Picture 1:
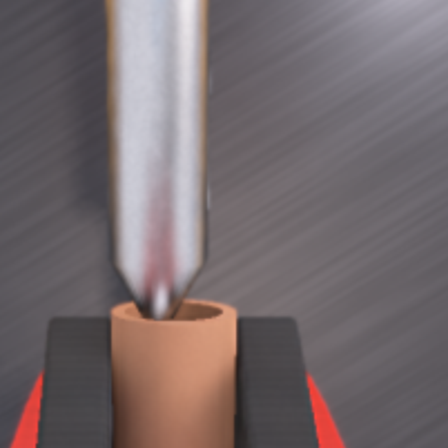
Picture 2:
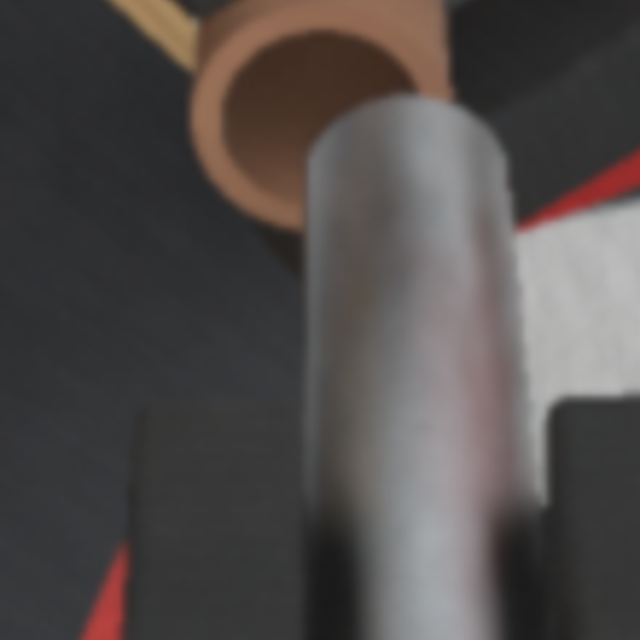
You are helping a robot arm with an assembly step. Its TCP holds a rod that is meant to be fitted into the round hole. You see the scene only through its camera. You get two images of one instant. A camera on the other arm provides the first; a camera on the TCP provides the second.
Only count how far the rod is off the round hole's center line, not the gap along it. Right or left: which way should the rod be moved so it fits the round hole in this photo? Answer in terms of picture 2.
left
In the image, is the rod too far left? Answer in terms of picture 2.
No
